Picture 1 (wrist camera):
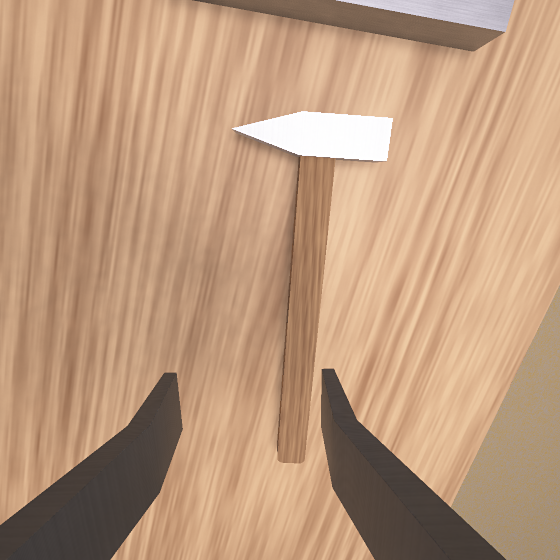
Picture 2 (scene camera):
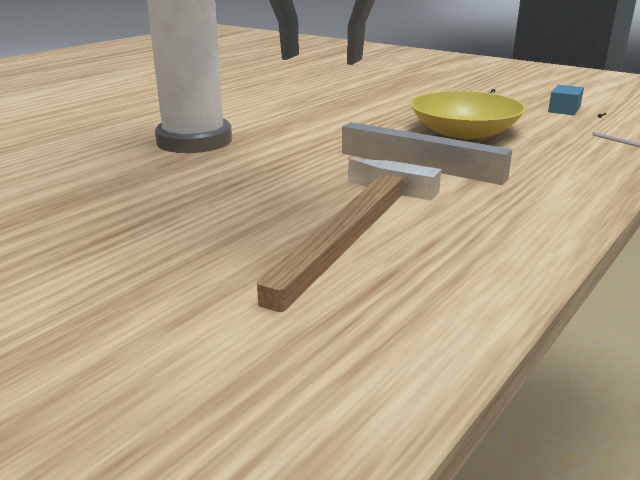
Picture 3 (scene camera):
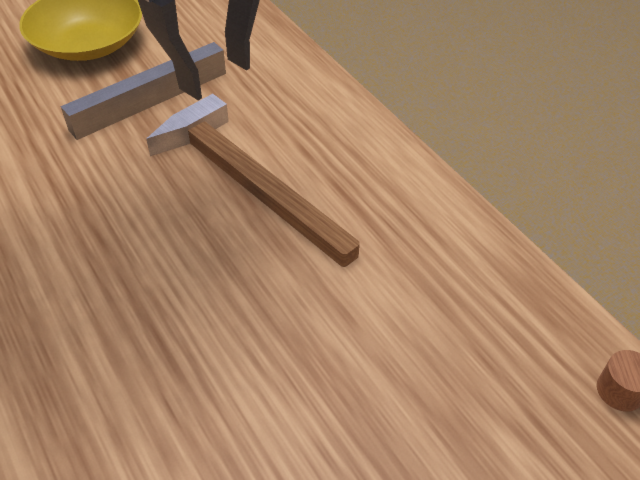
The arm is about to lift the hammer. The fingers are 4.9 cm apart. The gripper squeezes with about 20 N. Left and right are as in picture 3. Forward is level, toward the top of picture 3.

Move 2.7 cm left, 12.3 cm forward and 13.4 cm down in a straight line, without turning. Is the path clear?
No.
